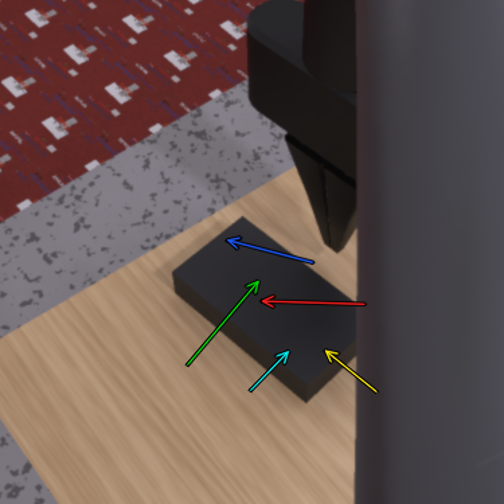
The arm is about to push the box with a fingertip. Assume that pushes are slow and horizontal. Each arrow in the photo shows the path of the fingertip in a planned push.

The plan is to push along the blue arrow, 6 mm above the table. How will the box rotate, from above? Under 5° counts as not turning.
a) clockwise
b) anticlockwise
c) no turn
b
